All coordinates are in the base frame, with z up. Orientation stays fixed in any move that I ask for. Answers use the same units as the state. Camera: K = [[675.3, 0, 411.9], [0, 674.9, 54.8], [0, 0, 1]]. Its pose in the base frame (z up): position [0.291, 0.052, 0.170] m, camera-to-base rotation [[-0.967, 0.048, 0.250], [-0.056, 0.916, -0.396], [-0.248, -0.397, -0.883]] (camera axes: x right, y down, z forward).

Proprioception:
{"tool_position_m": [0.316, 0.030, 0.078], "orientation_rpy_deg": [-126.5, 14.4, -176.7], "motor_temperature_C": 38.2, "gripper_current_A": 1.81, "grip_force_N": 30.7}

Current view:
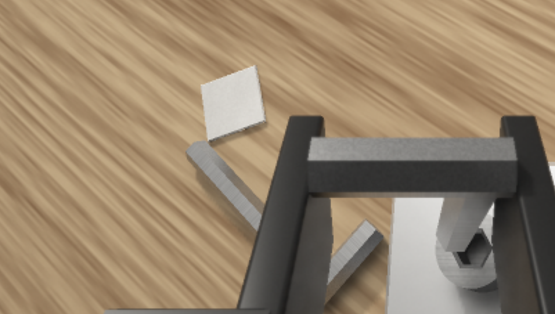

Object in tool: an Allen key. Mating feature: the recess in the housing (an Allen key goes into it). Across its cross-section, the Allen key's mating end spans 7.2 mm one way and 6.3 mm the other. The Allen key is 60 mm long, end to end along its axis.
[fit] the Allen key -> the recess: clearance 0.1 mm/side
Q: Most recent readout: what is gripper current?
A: 1.81 A

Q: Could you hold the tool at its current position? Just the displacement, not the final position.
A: [0.000, 0.000, 0.000]
